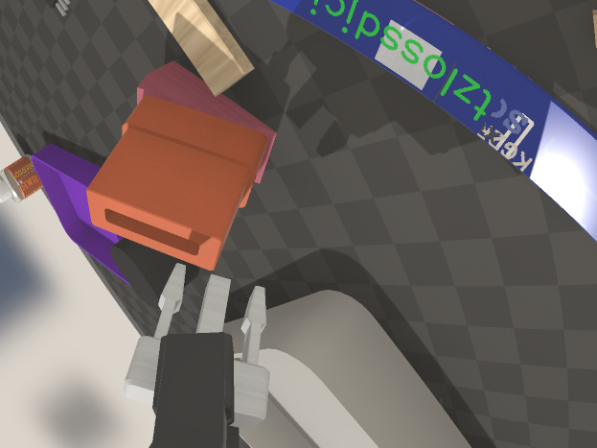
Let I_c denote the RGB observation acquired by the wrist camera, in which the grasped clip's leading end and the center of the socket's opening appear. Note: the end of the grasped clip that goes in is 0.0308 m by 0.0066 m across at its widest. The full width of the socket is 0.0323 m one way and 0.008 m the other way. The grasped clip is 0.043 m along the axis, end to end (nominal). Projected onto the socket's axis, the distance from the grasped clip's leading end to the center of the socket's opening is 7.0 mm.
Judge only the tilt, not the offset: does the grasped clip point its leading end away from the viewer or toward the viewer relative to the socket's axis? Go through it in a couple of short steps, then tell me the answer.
If it were straight, the grasped clip would be seen about 63° from end-on
It's seen about 46° from end-on
Its tail end leans 63 - 46 = 17° toward the viewer, so its leading end points away from the viewer
So: away
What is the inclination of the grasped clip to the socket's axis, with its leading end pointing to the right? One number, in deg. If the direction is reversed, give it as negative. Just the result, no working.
-6
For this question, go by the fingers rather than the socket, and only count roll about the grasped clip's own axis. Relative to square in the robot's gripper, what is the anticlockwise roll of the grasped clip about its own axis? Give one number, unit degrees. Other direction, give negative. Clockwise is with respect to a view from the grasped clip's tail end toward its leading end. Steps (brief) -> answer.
Across its leading end, its midline runs from (174, 270) to (261, 294)
Square in the fingers, that would run from (174, 281) to (264, 284)
So it's rolled about 20° clockwise
So: -20
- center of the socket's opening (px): (150, 232)
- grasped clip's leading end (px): (218, 282)
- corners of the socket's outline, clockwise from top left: (104, 207), (200, 243), (197, 256), (105, 221)
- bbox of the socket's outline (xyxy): [104, 207, 200, 256]
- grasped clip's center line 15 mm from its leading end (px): (211, 320)
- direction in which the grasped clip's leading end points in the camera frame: [0.18, -0.57, 0.80]
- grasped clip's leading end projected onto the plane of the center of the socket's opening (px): (225, 264)
